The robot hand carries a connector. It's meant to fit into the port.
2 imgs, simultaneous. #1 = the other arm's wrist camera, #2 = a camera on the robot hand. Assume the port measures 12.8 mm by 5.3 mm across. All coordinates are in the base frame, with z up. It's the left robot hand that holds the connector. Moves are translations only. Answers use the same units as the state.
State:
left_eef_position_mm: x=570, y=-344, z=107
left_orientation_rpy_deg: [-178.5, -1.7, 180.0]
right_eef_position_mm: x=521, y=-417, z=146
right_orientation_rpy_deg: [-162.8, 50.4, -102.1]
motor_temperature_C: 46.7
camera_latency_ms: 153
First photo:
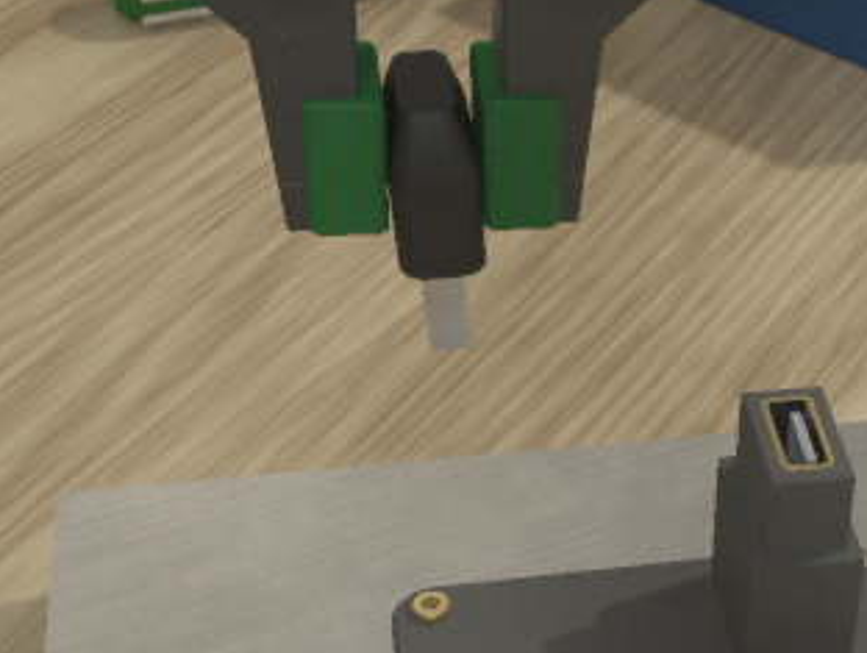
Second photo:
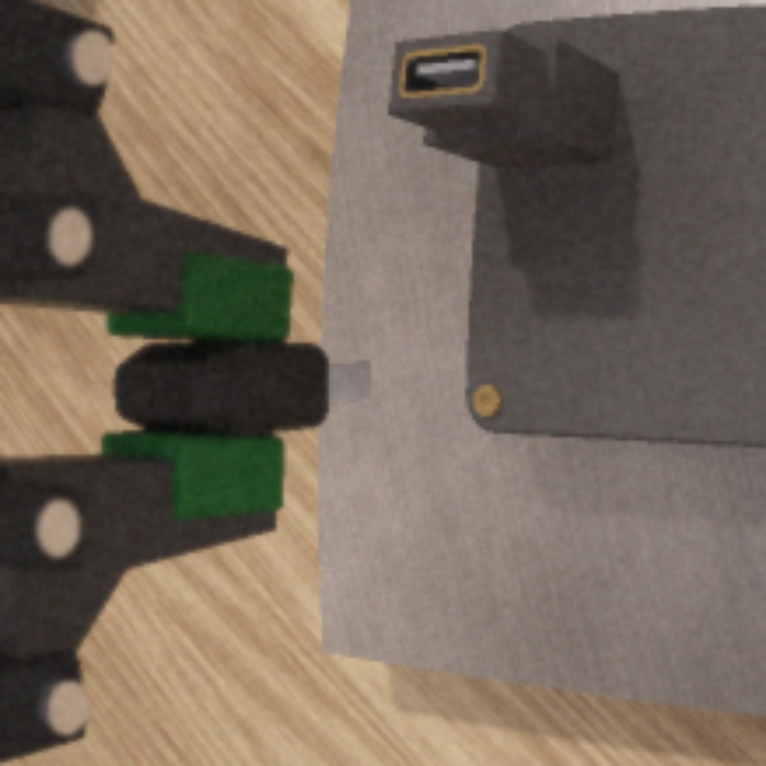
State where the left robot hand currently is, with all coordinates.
x=570, y=-344, z=107
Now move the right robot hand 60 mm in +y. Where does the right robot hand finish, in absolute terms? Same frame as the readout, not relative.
x=521, y=-357, z=146
